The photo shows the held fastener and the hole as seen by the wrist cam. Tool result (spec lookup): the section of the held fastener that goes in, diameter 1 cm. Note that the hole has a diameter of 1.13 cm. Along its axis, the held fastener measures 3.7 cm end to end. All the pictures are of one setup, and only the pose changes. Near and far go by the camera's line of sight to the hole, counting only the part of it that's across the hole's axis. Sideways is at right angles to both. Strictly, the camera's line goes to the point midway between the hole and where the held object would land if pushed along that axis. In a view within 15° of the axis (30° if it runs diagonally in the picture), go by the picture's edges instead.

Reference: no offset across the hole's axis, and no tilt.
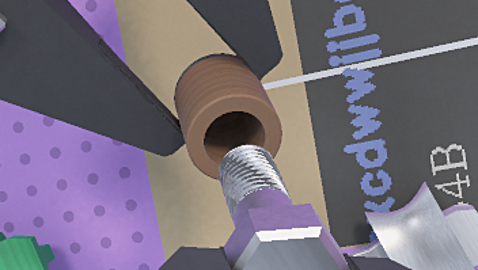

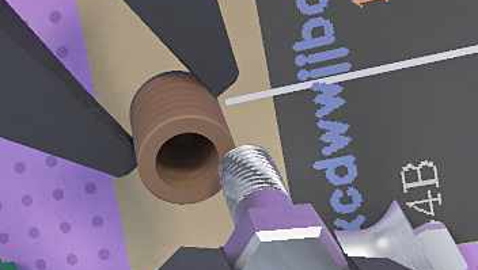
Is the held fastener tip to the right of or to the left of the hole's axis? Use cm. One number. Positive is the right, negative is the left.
0.92

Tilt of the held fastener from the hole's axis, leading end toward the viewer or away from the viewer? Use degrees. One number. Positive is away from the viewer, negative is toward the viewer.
0

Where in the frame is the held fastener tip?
[245, 169]

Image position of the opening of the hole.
[187, 161]

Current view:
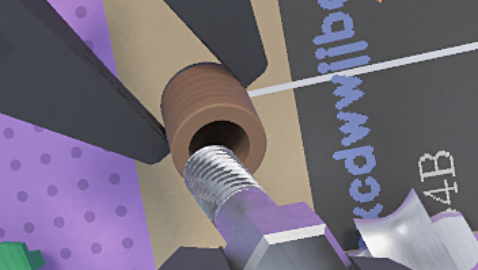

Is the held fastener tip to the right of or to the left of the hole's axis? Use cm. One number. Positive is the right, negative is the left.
-0.28

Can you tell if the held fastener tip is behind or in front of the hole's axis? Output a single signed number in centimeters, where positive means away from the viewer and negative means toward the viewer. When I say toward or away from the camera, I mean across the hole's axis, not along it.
-0.30

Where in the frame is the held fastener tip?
[209, 170]

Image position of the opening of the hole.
[219, 148]

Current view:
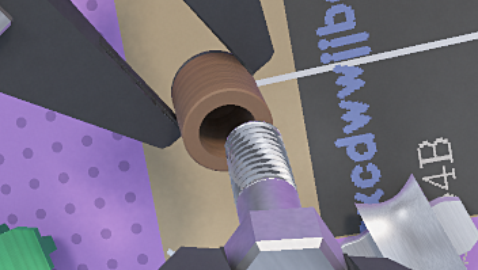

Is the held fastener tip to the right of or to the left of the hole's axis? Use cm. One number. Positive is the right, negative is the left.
0.33

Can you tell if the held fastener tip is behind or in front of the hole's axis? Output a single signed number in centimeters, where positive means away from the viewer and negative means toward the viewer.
-0.70

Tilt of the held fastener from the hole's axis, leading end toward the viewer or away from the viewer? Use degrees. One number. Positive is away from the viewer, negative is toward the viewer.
-8

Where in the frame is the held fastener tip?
[253, 144]

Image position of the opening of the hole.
[227, 131]

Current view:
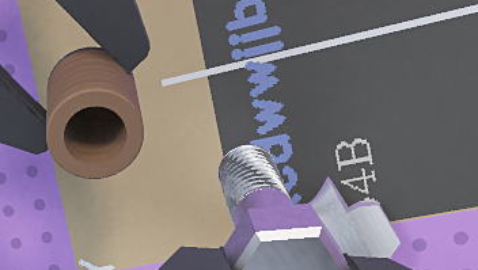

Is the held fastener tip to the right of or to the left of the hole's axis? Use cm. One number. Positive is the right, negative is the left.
2.42

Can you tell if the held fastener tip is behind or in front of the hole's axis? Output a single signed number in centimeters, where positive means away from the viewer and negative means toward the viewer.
1.07

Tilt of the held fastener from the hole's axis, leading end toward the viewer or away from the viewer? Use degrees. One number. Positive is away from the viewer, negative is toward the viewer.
0

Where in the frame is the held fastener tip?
[245, 169]

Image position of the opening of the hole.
[95, 135]

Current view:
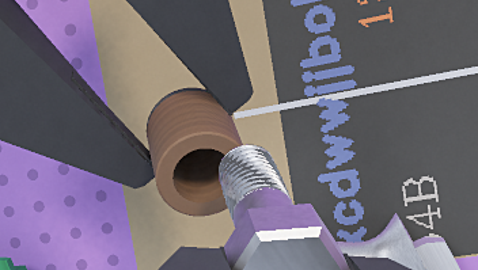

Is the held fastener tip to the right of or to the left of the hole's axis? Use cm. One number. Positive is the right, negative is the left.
0.75

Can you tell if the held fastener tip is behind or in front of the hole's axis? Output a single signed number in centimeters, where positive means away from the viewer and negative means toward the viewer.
-0.39

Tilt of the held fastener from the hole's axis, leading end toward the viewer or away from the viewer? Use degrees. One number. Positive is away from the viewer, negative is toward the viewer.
0

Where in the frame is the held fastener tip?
[245, 169]

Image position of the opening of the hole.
[203, 175]

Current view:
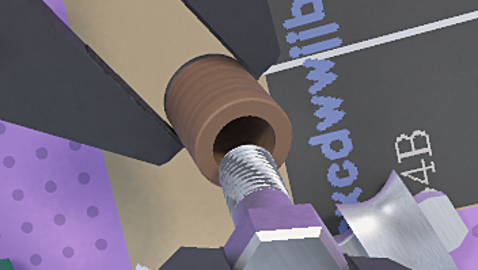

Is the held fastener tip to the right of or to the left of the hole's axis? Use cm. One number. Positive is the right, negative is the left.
-0.21

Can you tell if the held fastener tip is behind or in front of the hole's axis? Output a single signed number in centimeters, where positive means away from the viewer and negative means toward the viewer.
0.22

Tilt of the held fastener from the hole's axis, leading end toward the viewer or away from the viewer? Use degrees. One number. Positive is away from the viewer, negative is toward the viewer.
6

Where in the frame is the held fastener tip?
[245, 169]

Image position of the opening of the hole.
[244, 145]

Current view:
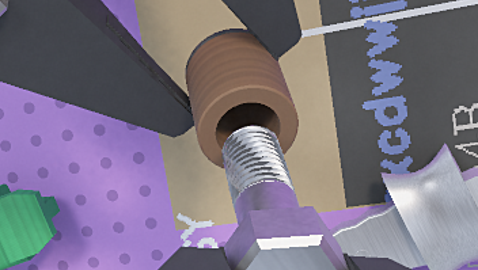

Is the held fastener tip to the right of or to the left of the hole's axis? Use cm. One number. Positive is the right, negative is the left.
-0.05

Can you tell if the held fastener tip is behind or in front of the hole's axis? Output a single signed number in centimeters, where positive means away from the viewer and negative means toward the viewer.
0.02

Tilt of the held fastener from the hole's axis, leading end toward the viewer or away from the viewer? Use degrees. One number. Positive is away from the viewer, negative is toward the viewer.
0

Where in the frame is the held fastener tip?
[250, 149]

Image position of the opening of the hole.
[247, 130]
